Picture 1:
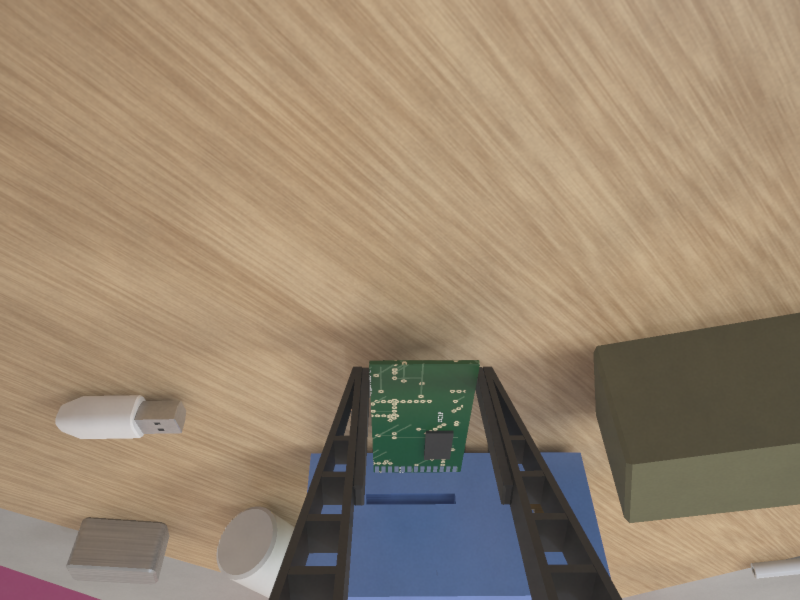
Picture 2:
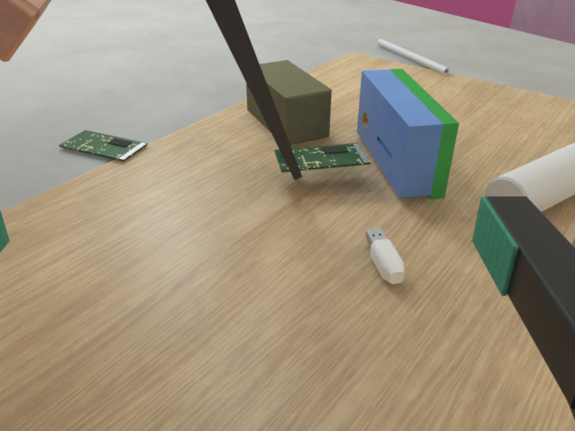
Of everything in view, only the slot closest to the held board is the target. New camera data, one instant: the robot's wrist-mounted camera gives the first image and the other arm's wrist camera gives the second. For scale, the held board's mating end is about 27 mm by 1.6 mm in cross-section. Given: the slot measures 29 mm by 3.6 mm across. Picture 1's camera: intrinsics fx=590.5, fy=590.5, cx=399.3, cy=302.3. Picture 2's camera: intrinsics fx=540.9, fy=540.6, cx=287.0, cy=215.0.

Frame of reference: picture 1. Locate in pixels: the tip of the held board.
(417, 470)

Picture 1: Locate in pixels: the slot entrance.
(410, 498)

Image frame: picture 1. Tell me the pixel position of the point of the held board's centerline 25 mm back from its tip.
(420, 427)

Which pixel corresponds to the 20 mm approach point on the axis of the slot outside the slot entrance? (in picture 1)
(412, 469)

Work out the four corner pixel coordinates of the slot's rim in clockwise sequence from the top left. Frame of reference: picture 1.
(365, 493), (455, 493), (455, 504), (365, 504)

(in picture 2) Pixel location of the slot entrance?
(384, 147)

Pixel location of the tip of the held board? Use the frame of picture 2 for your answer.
(364, 153)

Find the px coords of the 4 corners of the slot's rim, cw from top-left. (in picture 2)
(377, 135), (392, 155), (391, 161), (377, 140)

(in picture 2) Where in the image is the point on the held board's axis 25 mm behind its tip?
(325, 156)

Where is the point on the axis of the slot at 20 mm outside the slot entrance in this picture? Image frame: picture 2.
(353, 150)

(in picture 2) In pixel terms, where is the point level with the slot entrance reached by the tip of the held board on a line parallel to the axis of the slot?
(382, 151)

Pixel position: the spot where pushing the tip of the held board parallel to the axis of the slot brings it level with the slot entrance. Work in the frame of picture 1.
(415, 487)

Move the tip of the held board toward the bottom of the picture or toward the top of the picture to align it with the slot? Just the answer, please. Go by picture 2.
up

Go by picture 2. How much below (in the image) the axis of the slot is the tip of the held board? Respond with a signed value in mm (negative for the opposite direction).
2.5

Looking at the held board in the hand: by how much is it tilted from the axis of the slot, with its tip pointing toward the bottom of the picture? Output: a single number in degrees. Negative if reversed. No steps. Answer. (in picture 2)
-1

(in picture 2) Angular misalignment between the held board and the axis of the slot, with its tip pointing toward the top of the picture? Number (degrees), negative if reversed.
1

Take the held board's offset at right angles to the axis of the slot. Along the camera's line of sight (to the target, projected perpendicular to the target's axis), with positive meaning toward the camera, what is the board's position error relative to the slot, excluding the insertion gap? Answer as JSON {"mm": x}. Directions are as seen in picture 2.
{"mm": -3.3}

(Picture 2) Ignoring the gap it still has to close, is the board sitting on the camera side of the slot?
No

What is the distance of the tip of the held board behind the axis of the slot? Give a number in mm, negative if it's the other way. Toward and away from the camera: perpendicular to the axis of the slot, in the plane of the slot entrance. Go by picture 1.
4.0

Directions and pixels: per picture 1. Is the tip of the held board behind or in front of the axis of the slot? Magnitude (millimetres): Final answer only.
4.0 mm behind

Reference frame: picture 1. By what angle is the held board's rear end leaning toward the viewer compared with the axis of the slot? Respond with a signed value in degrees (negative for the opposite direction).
-1

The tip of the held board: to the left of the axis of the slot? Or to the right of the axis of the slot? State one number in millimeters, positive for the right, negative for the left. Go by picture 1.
1.4
